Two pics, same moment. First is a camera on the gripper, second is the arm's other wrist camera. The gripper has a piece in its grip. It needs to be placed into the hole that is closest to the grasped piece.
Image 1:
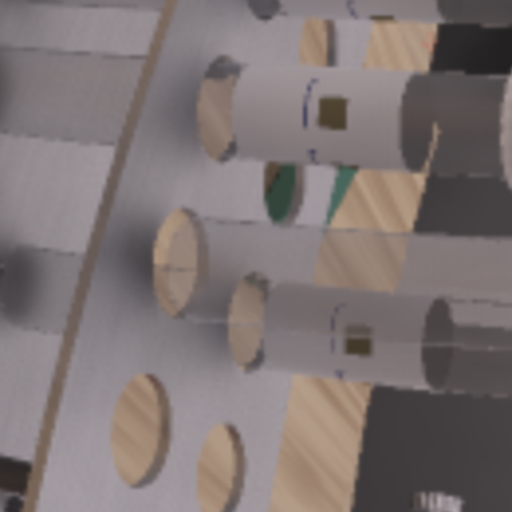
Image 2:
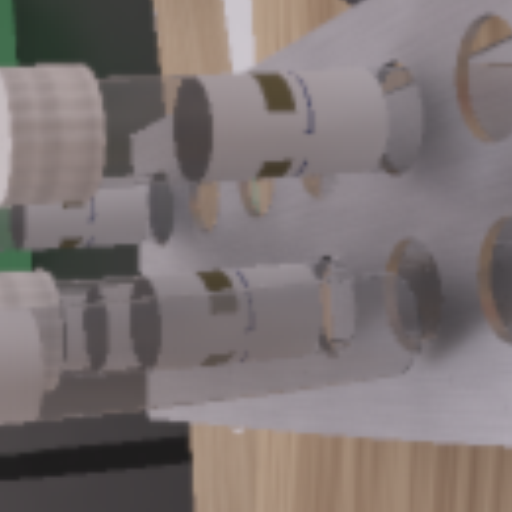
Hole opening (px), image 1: (181, 263)
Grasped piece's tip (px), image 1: (190, 267)
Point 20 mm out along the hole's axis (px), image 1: (293, 277)
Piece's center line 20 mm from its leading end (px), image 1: (304, 279)
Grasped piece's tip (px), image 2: (397, 323)
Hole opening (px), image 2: (411, 295)
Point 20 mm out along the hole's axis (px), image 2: (298, 307)
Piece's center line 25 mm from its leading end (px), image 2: (249, 342)
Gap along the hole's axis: 4 mm
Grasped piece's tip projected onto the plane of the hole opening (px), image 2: (419, 320)
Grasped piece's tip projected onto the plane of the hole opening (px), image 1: (167, 264)

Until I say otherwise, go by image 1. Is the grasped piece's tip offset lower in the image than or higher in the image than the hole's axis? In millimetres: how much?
0 mm

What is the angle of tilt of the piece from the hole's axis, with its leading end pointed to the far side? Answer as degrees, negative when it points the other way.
0.5

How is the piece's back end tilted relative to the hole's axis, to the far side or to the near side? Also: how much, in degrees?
0.5° to the near side

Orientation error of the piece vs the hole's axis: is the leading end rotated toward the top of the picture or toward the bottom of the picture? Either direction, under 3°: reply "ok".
ok

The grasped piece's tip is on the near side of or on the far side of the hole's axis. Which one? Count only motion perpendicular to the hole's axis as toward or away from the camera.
Near side

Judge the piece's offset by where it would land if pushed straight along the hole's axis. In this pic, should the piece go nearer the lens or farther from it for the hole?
Farther

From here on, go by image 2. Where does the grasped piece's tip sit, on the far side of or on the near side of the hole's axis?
Near side

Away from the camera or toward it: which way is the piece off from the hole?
toward
